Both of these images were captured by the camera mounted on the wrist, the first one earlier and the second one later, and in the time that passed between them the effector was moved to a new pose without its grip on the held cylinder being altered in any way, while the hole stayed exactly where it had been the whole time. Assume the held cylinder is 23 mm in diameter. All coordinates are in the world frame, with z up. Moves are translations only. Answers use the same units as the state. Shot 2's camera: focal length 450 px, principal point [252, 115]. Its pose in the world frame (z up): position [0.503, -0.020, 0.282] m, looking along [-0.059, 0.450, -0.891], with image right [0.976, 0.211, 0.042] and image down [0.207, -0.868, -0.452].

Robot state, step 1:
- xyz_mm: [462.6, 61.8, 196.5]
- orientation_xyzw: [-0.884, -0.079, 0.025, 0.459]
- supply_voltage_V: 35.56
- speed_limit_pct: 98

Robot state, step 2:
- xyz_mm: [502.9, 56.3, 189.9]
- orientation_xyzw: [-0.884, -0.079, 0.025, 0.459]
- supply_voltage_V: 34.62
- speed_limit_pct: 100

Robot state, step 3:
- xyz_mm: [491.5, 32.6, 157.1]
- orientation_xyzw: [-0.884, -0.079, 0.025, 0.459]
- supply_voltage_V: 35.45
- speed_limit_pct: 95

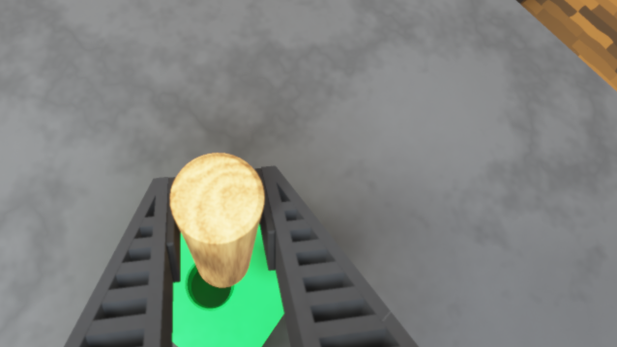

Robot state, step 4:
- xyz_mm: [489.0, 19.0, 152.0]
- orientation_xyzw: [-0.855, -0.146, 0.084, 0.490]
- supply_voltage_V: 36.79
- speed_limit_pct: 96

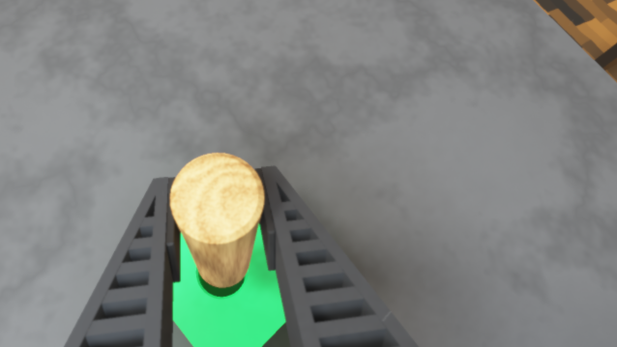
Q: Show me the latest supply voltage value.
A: 36.79 V

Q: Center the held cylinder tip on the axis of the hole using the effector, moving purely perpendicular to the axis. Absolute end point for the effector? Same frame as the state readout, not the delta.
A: [488.2, 18.0, 152.0]

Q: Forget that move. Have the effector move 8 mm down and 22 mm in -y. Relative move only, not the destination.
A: [0.0, -22.0, -8.0]

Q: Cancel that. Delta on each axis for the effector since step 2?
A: [-13.9, -37.3, -37.9]
